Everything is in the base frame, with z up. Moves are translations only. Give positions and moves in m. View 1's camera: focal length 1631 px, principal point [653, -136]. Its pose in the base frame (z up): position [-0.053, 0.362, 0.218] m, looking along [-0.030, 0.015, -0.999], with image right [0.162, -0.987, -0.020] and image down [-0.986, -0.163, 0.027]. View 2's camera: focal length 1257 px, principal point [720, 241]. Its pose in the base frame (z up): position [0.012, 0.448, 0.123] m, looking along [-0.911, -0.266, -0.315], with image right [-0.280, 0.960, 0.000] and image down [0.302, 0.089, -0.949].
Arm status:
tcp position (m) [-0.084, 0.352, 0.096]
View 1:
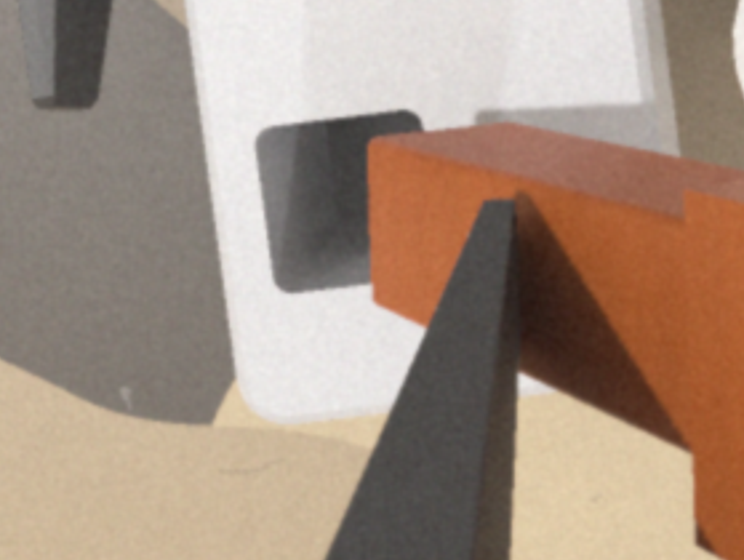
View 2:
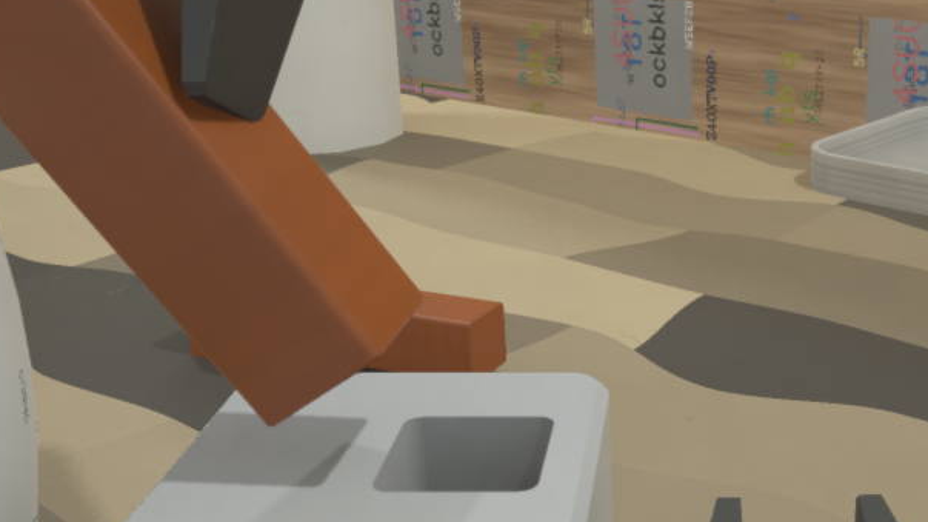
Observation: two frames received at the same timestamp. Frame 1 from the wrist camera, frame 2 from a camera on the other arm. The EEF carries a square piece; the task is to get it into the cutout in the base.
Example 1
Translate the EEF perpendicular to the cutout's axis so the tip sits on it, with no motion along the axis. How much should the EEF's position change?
[-0.003, 0.011, 0.000]
